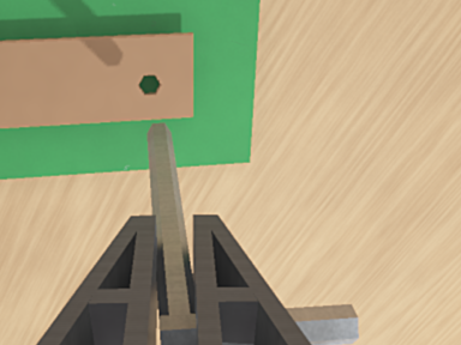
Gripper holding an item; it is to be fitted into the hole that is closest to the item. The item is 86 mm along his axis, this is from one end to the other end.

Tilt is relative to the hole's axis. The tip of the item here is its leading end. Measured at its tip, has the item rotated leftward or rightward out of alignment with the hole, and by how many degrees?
Rightward, 3°
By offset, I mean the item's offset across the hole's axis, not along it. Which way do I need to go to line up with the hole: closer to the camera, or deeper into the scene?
Closer to the camera.
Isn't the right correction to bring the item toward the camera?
Yes
